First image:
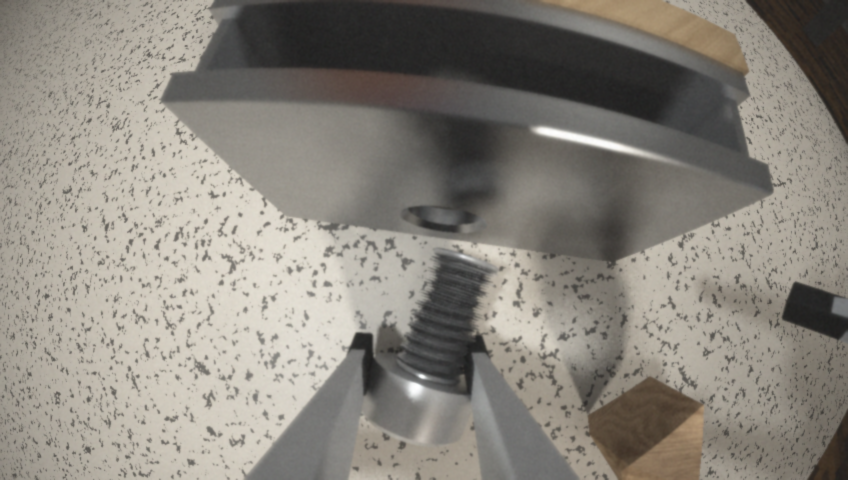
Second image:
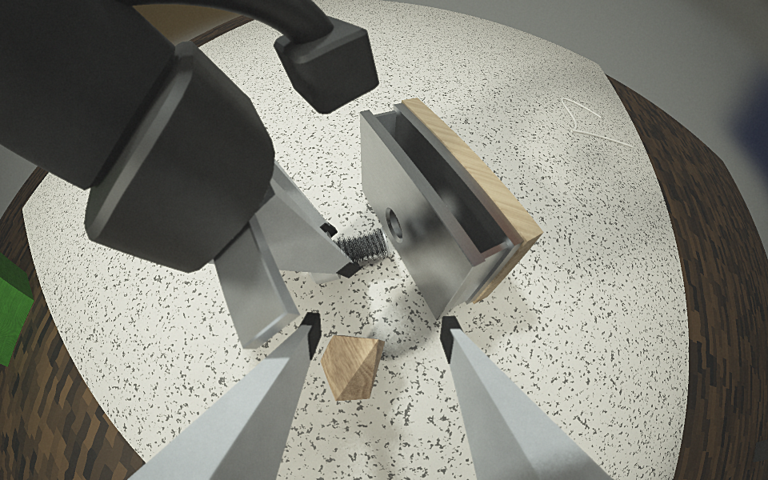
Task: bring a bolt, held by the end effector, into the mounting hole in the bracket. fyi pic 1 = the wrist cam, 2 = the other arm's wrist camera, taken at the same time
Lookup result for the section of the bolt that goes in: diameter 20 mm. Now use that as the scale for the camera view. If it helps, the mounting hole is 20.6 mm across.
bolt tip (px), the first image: (466, 258)
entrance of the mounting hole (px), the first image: (443, 220)
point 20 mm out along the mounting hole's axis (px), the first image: (433, 291)
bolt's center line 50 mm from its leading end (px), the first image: (409, 421)
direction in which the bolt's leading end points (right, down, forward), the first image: [0.32, -0.94, 0.11]
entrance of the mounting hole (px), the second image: (393, 225)
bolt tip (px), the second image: (386, 241)
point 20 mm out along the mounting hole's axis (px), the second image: (365, 235)
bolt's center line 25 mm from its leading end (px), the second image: (347, 251)
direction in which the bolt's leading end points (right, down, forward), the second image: [0.96, -0.26, 0.07]
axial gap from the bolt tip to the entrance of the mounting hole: 9.3 mm
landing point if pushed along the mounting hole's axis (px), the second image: (399, 236)
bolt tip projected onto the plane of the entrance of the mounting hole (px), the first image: (470, 226)

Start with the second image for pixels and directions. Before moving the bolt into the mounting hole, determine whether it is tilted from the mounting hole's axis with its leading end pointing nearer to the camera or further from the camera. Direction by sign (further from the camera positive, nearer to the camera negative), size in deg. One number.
-11

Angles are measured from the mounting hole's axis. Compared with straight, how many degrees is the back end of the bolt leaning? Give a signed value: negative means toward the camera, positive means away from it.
+11°

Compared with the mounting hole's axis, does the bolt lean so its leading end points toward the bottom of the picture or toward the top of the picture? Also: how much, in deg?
down, 6°

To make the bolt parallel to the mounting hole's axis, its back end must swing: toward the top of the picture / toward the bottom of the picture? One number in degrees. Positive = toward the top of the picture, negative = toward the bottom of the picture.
-6

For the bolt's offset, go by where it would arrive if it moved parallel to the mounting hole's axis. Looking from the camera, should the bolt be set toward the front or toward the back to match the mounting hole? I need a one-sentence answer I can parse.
It should be set toward the back.

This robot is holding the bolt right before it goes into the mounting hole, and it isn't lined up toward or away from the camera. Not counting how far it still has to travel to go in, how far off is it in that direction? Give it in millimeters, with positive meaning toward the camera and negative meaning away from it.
+2.3 mm

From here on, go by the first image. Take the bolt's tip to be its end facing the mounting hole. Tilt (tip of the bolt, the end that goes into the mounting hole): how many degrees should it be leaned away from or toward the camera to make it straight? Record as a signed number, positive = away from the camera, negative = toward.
6°

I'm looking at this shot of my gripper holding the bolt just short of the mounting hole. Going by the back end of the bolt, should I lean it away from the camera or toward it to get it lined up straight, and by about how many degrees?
Toward the camera, 6°
